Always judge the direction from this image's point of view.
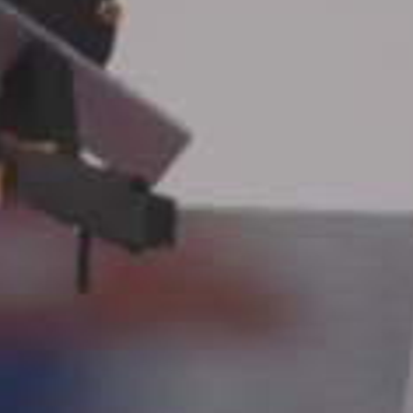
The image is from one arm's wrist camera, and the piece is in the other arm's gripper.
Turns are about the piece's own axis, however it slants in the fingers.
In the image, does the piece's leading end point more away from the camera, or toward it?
toward

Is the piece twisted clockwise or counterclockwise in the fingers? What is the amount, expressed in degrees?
29 degrees counterclockwise
